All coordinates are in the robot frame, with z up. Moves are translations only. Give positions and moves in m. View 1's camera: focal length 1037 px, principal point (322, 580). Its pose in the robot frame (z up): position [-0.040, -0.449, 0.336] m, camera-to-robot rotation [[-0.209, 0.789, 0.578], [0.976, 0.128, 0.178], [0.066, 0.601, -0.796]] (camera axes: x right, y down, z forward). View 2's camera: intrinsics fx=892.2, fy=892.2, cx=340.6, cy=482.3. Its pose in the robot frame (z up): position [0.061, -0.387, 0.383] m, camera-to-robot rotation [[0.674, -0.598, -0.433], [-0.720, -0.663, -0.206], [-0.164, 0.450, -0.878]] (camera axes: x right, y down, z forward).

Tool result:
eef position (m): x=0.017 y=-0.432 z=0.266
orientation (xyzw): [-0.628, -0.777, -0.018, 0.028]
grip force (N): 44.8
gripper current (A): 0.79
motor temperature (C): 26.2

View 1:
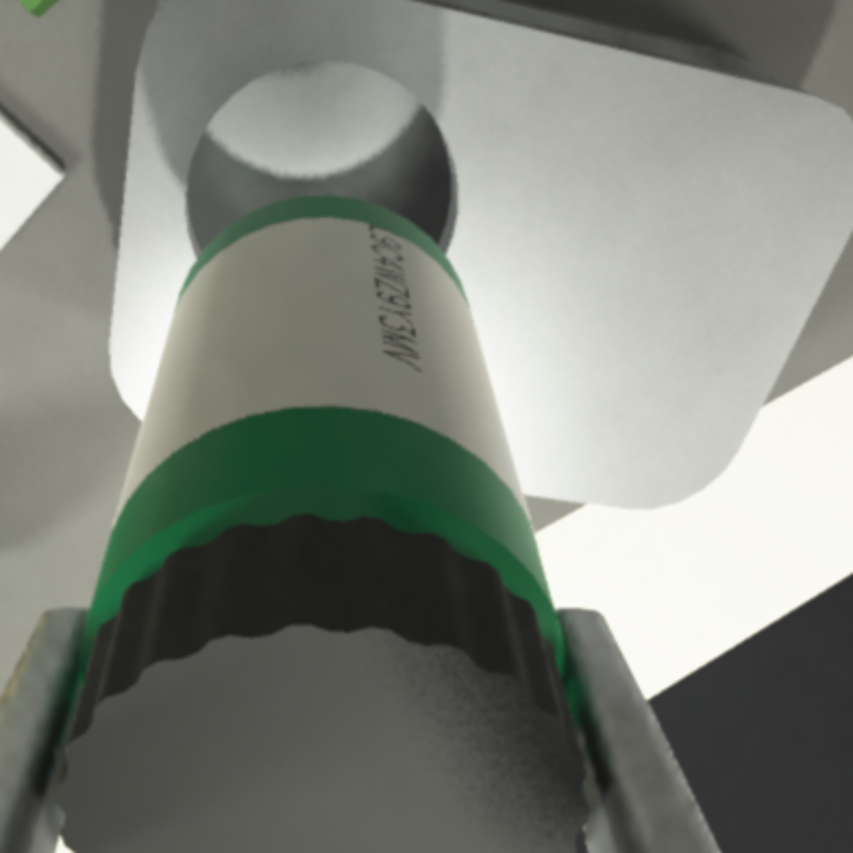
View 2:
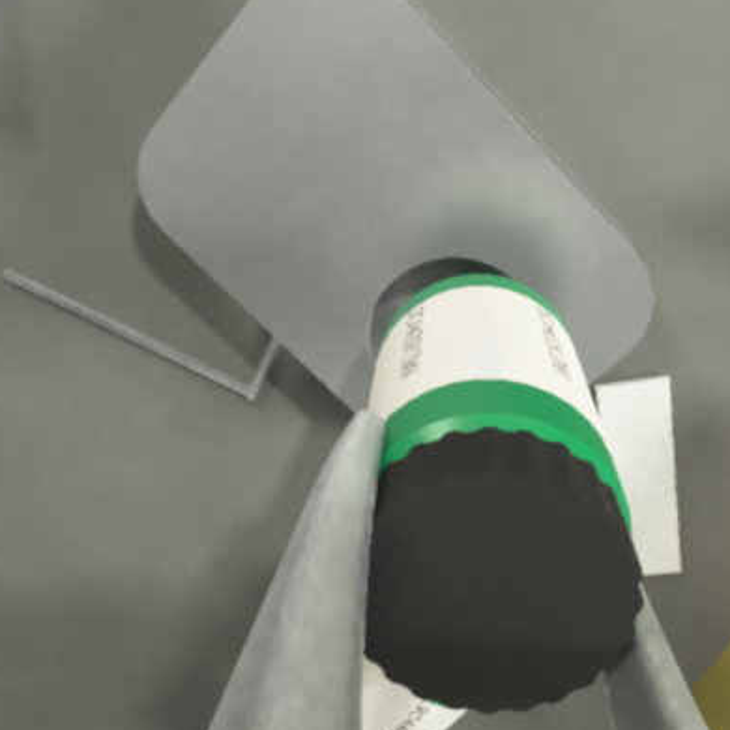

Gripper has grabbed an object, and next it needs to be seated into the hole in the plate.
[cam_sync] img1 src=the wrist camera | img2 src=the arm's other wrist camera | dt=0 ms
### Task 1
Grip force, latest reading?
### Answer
44.8 N
